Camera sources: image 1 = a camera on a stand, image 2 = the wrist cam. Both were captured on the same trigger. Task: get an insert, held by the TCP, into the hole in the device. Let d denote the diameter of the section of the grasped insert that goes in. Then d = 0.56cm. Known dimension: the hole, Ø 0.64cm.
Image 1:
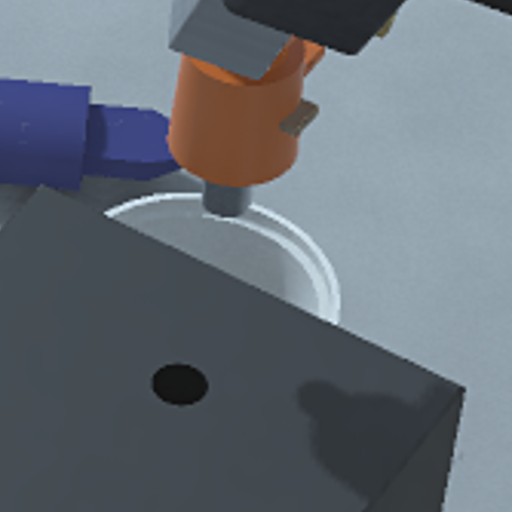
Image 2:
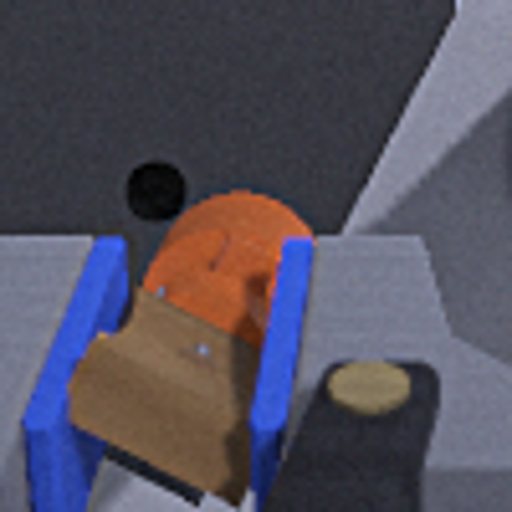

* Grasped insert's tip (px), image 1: (226, 201)
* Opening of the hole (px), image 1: (179, 384)
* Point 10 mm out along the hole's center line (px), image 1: (186, 322)
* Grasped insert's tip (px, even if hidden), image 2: (249, 256)
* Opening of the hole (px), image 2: (156, 192)
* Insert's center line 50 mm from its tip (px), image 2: (169, 416)
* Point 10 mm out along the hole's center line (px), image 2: (137, 208)
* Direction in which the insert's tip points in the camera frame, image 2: [-0.02, 0.02, 1.00]
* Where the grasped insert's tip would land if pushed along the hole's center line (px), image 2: (270, 222)
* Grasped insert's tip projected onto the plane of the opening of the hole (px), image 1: (213, 312)
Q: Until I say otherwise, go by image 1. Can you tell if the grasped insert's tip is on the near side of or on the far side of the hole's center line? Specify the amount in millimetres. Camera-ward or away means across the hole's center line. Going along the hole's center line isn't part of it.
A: Far side, 11.6 mm
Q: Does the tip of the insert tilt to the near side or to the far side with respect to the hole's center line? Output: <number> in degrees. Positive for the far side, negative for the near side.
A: -1
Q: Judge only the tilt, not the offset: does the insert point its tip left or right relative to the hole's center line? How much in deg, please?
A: 0°
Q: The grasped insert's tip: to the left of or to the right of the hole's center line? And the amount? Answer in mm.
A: Right, 2.8 mm
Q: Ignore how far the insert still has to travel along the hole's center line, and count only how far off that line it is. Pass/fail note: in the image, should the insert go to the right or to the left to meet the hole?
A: To the left
